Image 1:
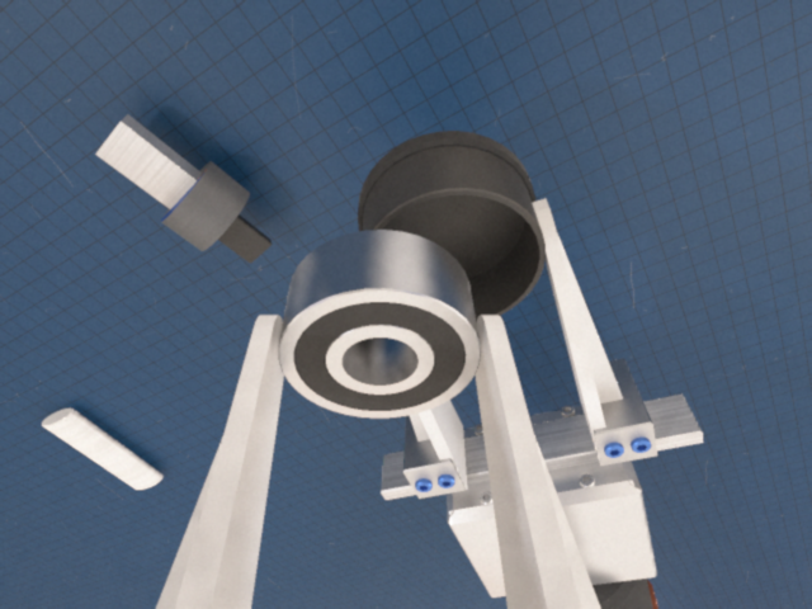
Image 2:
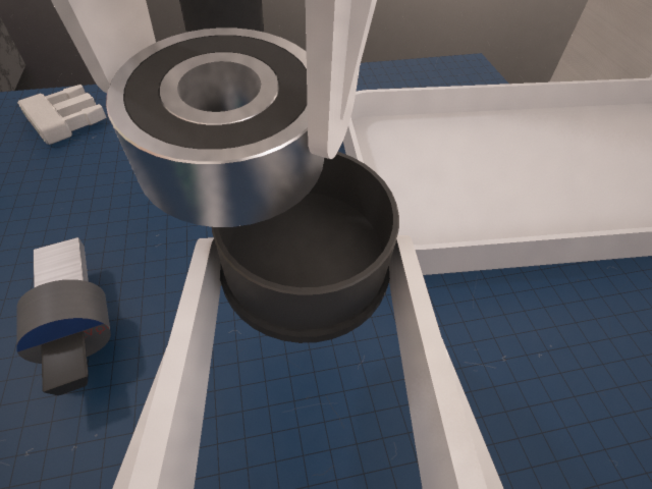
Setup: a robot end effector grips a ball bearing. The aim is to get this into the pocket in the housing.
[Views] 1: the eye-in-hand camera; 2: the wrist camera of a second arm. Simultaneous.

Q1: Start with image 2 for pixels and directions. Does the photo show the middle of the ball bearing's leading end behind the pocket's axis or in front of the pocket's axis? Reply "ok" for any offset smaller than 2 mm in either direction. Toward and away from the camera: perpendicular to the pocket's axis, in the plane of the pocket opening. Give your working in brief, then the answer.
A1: Image 2: leading end at [231, 153], pocket at [306, 210]
Image 1: leading end at [380, 302], pocket at [453, 267]
Let g be the gap along the axis, d the offset away from image 2's camera, and s the offset to the right in image 2
s ≈ -15.6 mm
In image 2 it looks 12.3 mm out along the axis: 0.63 g + 0.77 d + 0.09 s = 12.3
In image 1 it looks 5.3 mm out along the axis: 0.66 g - 0.72 d - 0.21 s = 5.3
Solving: g = 11.9 mm, d = 8.1 mm
=> behind

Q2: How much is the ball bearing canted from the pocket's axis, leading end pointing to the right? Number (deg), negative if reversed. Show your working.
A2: Leading end at [231, 153]
10 mm back along its center line: [225, 116]
If it were straight, that would be at [225, 116]
The difference has a component of 0.0 px to the left
At about 5.05 px/mm, that's 0.0 / 5.05 = 0.0 mm
Its rear end leans asin(0.0 / 10) = 0° that way
=> 0
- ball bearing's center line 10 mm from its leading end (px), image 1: [380, 335]
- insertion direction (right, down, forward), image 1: [-0.02, -0.70, 0.71]
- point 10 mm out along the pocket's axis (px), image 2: [306, 181]
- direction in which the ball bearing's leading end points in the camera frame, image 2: [-0.04, 0.57, 0.82]
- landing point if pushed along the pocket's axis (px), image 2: [238, 189]
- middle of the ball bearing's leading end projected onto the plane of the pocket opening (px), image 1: [380, 267]
